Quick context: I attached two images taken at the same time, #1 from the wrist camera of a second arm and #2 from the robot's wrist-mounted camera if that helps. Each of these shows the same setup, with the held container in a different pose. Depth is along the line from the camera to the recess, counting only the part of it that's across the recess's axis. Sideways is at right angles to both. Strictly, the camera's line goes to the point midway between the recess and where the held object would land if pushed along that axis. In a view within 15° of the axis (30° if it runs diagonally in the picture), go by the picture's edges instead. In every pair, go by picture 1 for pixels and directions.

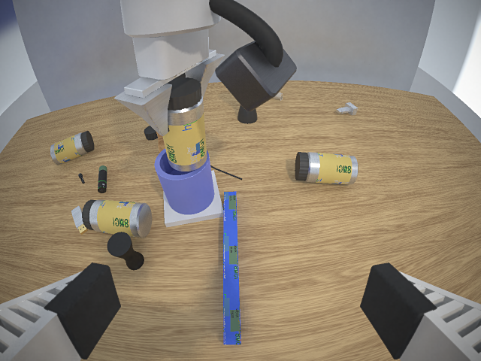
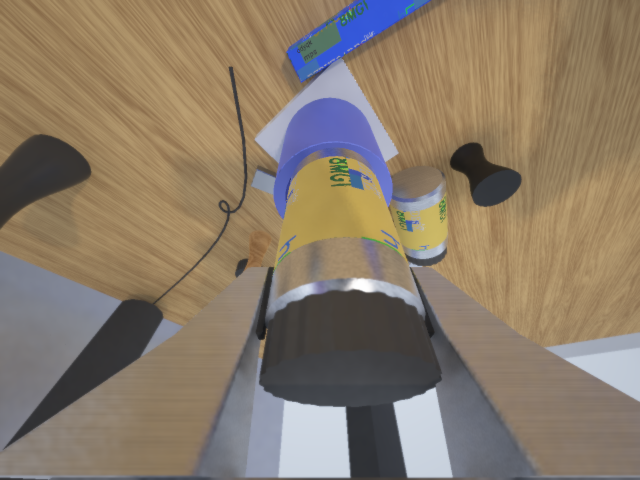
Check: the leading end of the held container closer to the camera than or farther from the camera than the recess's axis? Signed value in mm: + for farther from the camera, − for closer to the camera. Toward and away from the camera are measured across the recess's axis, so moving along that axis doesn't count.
-6.4

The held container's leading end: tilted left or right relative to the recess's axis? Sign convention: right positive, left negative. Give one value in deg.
-3

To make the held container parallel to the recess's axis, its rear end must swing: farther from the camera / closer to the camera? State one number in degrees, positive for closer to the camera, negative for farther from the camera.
-2
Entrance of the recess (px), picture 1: (181, 158)
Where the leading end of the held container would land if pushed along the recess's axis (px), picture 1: (188, 161)

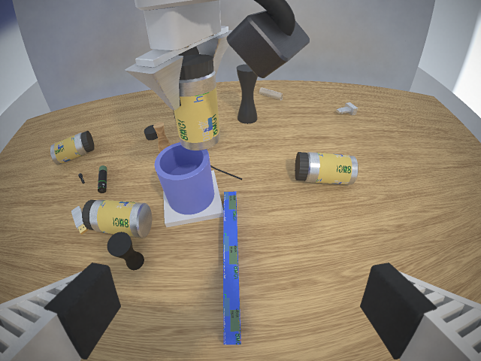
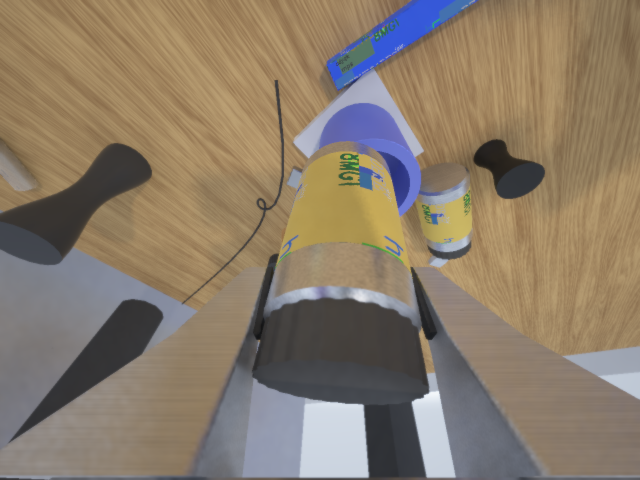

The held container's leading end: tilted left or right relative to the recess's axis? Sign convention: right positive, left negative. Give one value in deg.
-1

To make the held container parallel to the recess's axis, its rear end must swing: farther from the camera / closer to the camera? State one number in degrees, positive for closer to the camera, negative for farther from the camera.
4
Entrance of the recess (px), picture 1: (181, 158)
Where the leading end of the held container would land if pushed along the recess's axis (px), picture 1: (202, 155)

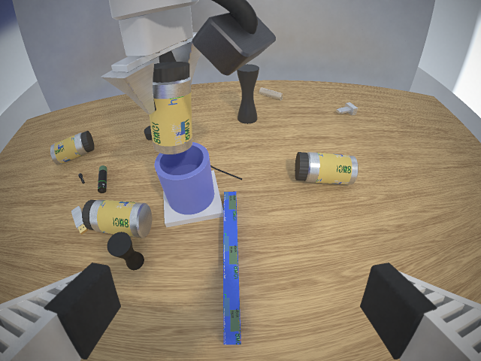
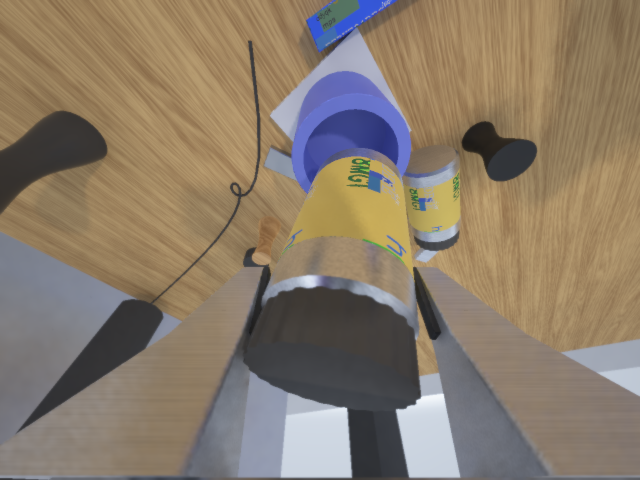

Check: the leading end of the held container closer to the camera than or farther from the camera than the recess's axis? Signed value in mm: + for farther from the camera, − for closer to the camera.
2.5

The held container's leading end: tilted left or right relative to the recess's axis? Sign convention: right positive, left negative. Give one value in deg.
-8

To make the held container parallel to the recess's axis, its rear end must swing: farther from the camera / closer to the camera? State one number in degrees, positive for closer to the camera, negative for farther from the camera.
8
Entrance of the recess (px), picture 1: (181, 158)
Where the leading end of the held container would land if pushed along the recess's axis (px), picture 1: (176, 158)

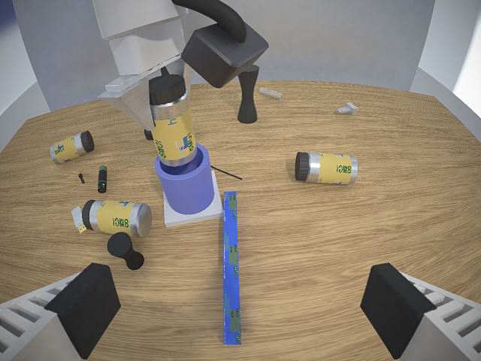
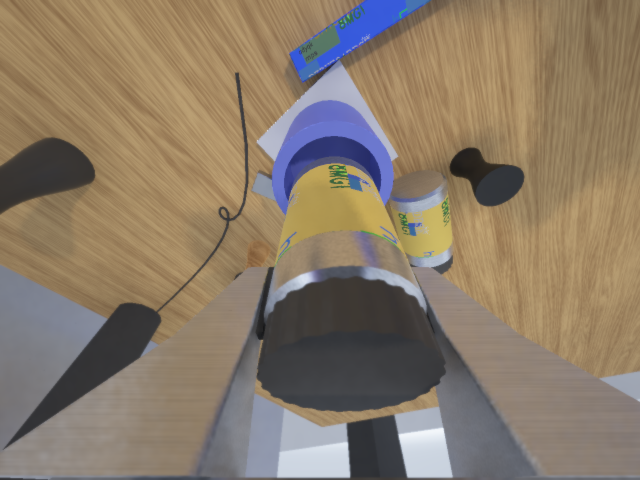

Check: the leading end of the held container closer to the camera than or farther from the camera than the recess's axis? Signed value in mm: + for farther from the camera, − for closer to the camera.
1.8

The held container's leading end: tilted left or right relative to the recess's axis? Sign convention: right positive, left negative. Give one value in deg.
0

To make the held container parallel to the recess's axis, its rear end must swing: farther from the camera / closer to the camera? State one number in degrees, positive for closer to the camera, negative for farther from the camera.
0
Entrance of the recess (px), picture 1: (181, 158)
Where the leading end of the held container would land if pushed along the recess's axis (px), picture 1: (179, 158)
